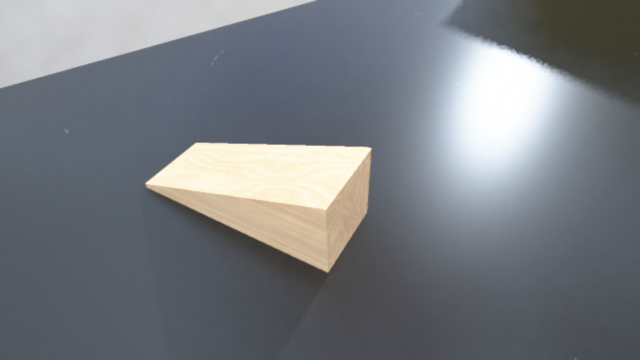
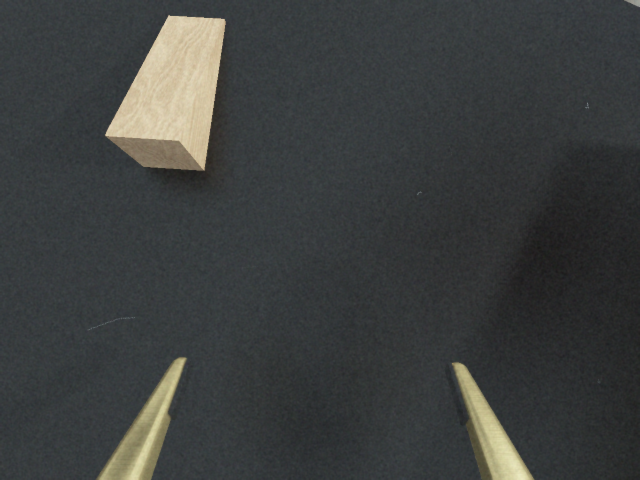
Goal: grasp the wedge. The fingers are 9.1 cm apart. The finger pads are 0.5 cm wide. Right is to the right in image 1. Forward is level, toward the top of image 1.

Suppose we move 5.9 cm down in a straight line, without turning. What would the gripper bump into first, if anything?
Nothing
